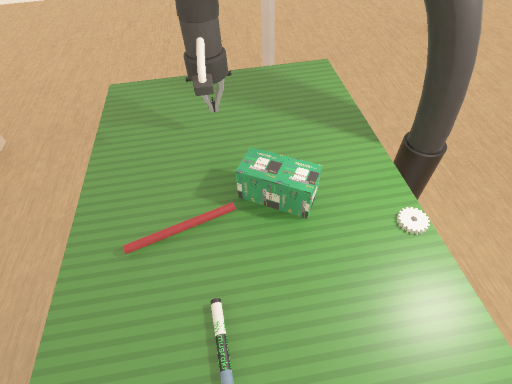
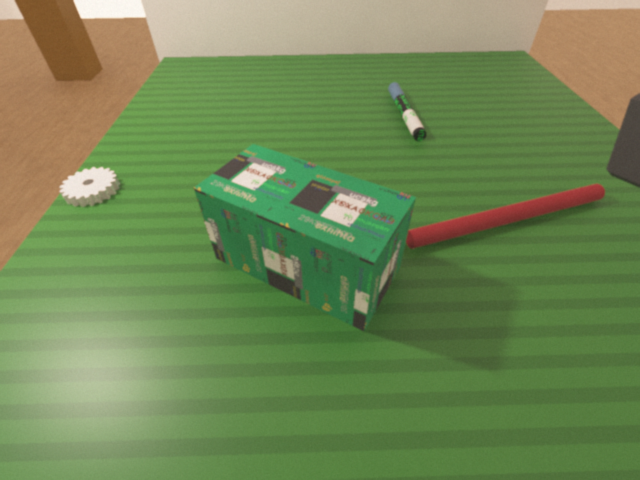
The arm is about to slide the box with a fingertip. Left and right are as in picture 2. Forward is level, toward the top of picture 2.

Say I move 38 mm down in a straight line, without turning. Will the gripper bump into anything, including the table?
No.
